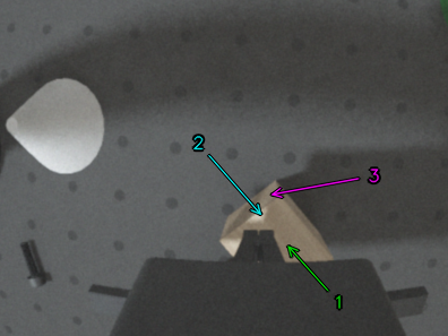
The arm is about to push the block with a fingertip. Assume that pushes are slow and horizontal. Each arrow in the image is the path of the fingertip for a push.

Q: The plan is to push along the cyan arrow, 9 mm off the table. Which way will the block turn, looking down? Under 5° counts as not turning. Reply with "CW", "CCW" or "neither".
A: neither
